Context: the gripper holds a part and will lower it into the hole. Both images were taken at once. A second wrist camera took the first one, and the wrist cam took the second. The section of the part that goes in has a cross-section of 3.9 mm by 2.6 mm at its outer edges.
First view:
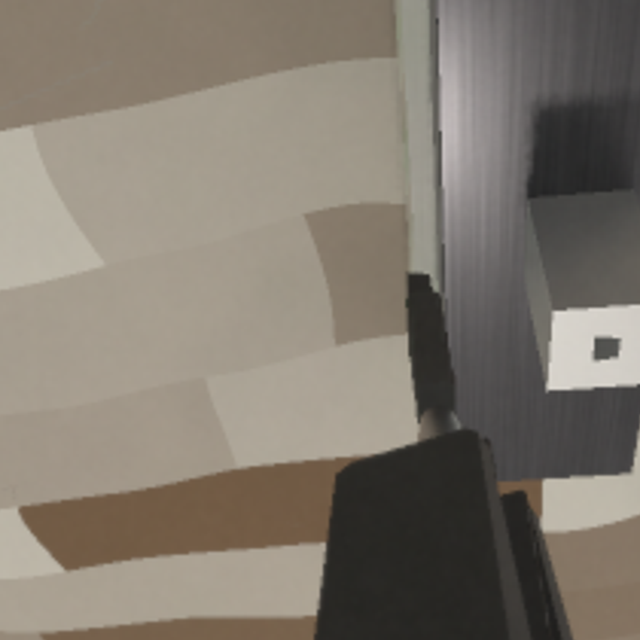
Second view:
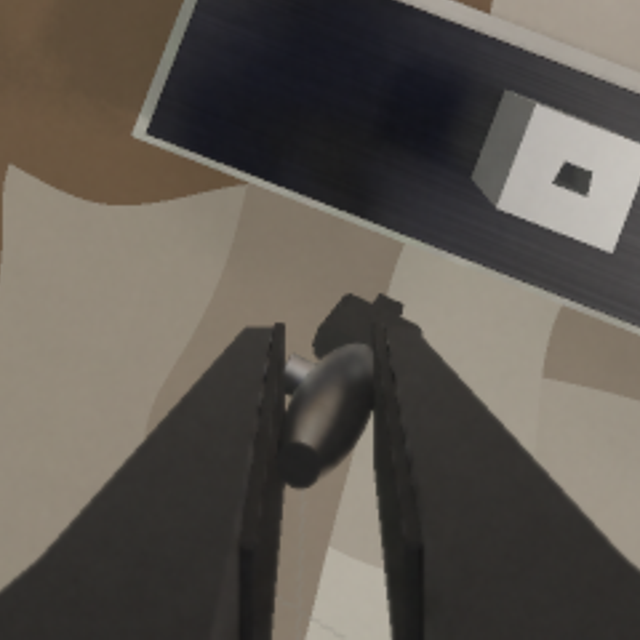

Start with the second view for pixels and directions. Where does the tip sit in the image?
(387, 308)
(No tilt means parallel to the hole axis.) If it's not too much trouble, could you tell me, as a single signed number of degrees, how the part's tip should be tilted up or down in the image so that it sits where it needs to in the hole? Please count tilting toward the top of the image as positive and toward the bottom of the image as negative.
+5°
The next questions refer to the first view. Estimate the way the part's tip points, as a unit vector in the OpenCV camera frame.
[0.01, -0.53, 0.85]
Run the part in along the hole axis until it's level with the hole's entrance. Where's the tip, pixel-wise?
(417, 272)
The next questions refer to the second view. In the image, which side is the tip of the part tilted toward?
Right
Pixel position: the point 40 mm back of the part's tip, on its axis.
(319, 427)
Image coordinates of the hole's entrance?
(574, 178)
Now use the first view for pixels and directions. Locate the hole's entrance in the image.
(606, 348)
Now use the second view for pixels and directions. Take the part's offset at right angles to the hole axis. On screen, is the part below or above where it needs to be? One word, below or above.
below
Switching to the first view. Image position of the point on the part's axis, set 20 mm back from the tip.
(436, 407)
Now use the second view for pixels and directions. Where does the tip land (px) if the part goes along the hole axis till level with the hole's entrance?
(386, 302)
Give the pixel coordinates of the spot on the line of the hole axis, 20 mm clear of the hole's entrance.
(628, 216)
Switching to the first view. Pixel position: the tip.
(418, 286)
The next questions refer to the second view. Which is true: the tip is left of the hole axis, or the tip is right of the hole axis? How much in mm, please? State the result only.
left, 22.2 mm
